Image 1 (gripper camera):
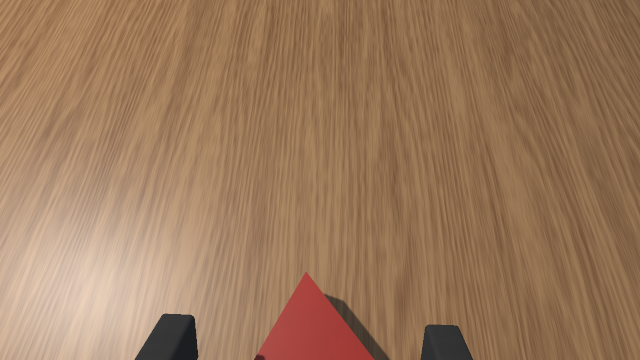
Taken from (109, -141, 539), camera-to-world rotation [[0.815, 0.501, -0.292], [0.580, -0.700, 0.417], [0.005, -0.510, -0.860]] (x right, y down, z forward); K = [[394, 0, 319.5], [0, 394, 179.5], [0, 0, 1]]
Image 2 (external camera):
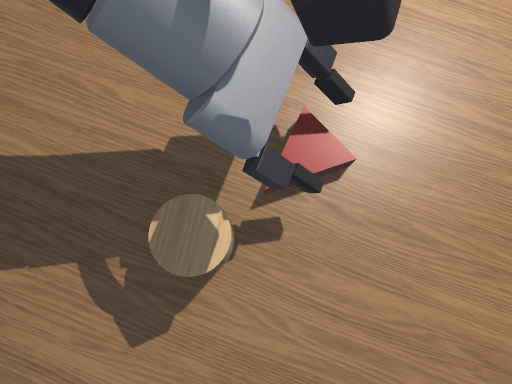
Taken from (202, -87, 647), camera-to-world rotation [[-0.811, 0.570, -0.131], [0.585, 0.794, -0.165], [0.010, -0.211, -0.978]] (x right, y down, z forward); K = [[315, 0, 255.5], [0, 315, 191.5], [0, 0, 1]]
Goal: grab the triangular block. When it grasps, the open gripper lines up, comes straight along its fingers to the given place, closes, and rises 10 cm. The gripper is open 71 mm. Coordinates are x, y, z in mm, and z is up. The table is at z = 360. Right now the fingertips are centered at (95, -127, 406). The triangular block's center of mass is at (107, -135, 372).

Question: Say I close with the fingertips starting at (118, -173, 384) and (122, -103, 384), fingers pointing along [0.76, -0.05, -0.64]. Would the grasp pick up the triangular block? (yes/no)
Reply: no
